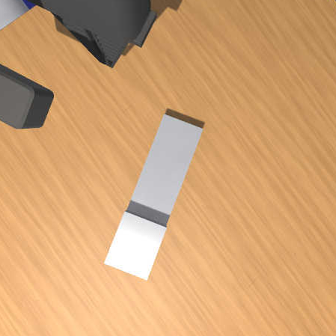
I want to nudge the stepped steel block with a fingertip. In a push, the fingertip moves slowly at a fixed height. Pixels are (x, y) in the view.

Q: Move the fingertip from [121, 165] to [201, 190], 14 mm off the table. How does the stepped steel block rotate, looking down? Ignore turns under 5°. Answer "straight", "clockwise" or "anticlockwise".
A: clockwise
